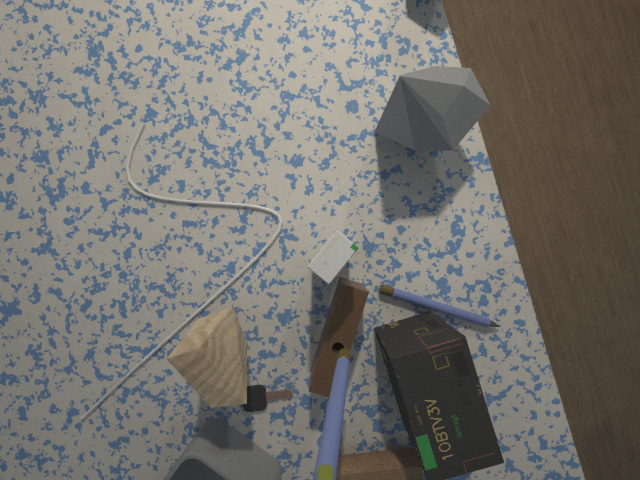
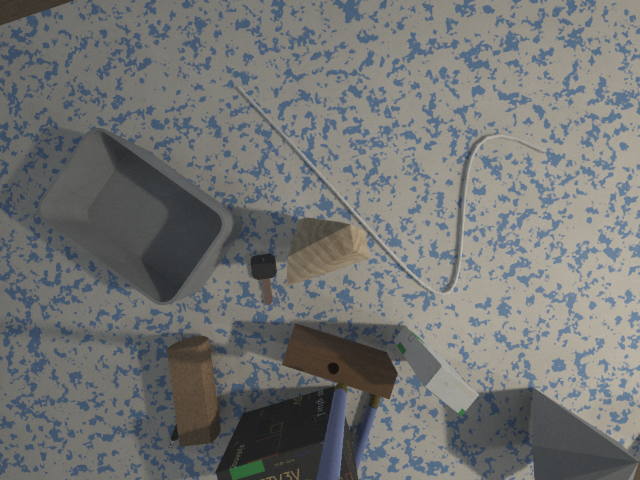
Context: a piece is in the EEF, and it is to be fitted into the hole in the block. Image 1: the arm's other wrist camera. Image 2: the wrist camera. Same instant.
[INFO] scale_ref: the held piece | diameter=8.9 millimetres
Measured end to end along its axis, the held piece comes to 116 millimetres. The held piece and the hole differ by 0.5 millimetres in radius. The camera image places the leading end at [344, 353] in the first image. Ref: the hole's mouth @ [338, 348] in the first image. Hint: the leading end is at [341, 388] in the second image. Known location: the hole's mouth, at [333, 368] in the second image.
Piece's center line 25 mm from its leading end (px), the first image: [341, 376]
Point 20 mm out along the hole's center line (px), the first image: [339, 360]
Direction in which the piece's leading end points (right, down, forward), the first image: [0.19, -0.13, 0.97]
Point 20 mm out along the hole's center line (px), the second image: [333, 382]
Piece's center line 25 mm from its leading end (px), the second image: [338, 405]
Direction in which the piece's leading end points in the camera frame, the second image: [0.14, 0.15, 0.98]
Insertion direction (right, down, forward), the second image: [0.02, -0.01, 1.00]
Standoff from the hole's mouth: 21 mm
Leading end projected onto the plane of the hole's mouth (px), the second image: [339, 373]
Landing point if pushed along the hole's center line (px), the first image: [342, 341]
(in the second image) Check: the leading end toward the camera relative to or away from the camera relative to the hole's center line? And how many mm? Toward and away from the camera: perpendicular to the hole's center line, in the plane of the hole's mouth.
4 mm away
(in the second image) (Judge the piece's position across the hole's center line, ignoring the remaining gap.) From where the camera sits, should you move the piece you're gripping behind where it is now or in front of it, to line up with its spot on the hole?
In front
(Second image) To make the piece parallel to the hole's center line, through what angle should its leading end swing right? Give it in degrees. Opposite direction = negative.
-6
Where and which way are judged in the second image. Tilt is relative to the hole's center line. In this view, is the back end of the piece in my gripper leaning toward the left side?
Yes
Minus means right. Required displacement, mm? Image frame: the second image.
5 mm
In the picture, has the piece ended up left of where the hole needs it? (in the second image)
No
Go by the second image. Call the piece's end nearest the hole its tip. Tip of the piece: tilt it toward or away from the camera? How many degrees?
Toward, 10°
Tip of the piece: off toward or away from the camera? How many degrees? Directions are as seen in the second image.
Away, 10°
